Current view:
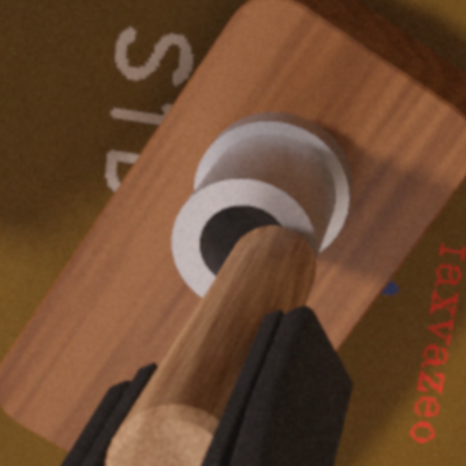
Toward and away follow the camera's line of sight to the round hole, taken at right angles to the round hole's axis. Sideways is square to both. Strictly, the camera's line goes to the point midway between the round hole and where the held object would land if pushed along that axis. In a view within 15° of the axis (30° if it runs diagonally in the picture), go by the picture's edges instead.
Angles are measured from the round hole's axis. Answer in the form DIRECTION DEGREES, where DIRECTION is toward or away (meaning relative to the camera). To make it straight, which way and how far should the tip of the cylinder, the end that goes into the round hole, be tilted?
toward 7
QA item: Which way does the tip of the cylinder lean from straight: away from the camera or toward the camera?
The tip leans 7° away from the camera.
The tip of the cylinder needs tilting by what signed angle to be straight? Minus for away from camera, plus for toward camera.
+7°
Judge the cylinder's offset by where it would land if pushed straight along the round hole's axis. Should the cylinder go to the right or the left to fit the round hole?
It should go to the left.
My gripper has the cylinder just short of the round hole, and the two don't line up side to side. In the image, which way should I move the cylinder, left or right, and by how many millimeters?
Left, 4.9 mm
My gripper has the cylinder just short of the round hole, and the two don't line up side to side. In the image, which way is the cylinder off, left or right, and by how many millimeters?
Right, 4.9 mm
